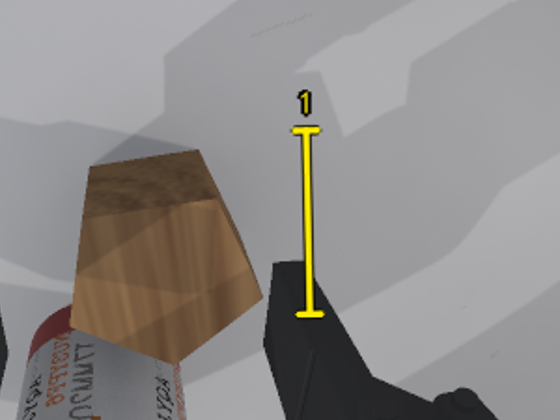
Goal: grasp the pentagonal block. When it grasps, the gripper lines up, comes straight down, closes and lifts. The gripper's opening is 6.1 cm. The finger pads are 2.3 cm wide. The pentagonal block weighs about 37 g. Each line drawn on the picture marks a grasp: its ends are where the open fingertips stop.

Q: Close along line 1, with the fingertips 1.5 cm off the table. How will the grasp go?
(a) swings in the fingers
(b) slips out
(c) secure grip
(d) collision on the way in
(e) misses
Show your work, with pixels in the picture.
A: Open fingertips: (306, 130) and (310, 314)
Way in: clear.
Between the pads: nothing. They close 0.7 cm to the side of it.
Answer: e
